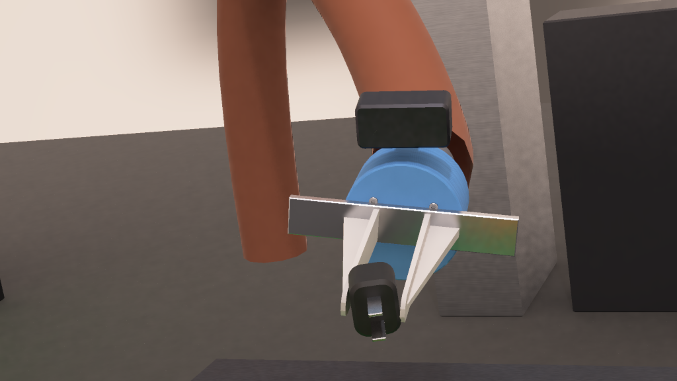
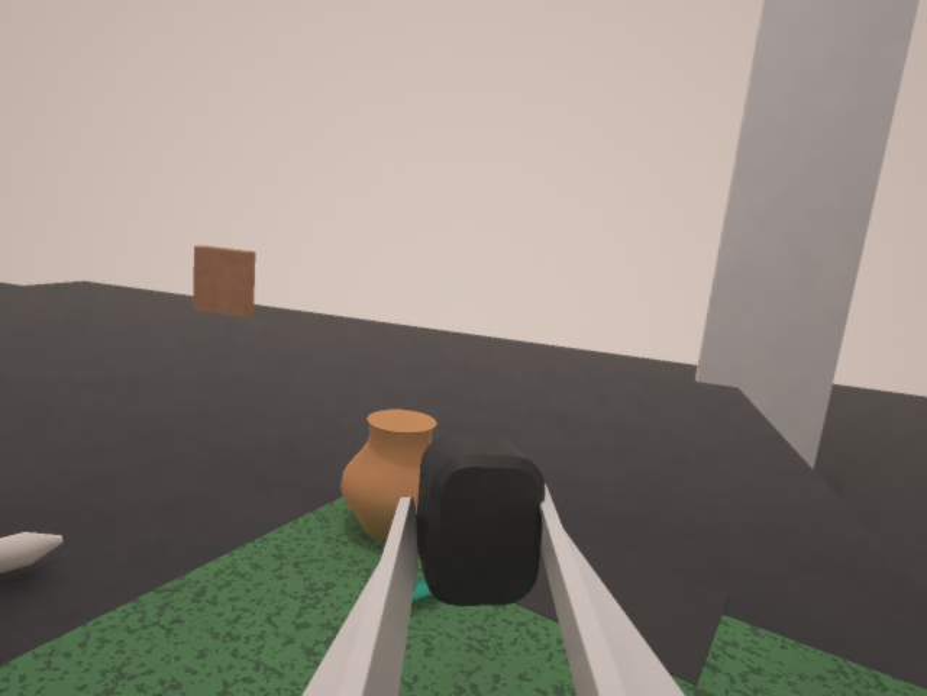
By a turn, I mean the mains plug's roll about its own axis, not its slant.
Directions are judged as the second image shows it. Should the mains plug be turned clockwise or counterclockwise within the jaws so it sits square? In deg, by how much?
10 deg counterclockwise
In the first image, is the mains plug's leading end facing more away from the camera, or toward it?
toward
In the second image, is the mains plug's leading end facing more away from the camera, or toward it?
away
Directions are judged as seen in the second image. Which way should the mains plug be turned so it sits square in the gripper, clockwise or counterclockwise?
counterclockwise
